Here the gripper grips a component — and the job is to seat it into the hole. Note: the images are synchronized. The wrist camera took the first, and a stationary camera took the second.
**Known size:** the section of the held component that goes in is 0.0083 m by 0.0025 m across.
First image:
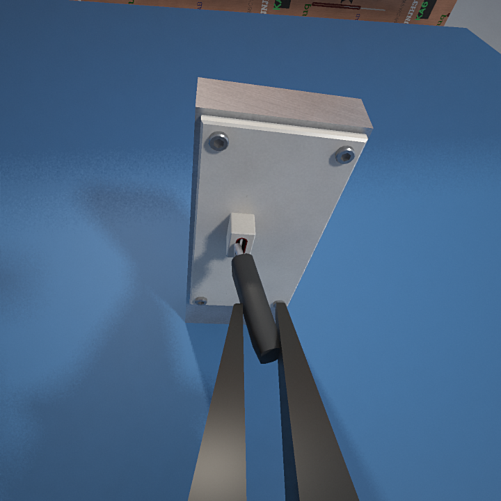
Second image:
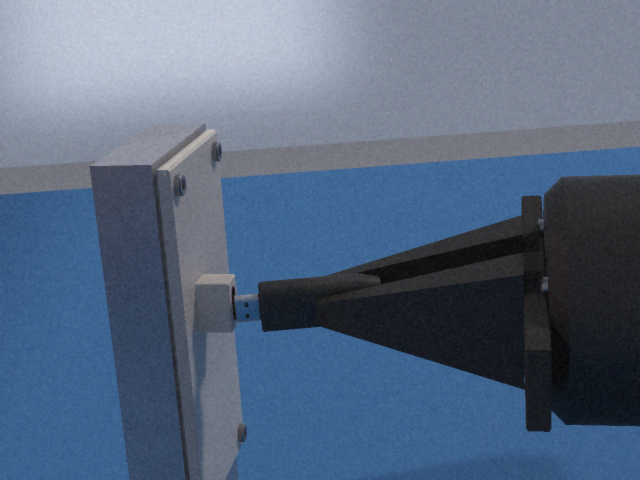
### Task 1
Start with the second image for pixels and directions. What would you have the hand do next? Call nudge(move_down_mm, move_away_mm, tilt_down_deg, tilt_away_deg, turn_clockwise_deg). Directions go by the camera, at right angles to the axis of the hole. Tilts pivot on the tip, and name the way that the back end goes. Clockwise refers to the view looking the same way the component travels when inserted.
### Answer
nudge(-1.8, 0.5, 5, -12, 9)
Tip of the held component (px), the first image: [237, 249]
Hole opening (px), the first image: [240, 246]
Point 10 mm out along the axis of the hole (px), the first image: [241, 269]
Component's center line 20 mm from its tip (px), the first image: [251, 296]
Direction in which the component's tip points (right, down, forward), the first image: [-0.26, -0.78, 0.57]
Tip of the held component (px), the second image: [235, 309]
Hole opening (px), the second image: [234, 303]
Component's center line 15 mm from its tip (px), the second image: [288, 304]
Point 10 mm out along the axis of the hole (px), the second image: [269, 303]
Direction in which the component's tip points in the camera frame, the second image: [-1.00, 0.09, -0.04]
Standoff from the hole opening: 0.4 mm
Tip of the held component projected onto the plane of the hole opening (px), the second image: [233, 309]
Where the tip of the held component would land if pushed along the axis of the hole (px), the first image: [236, 248]
